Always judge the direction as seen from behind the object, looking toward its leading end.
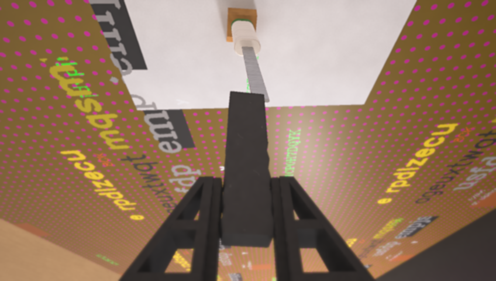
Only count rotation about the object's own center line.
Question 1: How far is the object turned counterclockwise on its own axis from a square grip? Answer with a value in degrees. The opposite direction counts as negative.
-7
